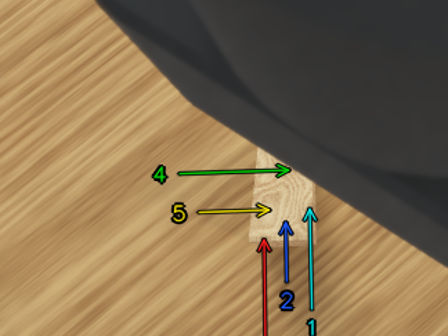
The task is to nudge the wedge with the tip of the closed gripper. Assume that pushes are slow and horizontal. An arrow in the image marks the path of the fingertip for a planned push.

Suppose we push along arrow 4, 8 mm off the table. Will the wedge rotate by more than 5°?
Yes.
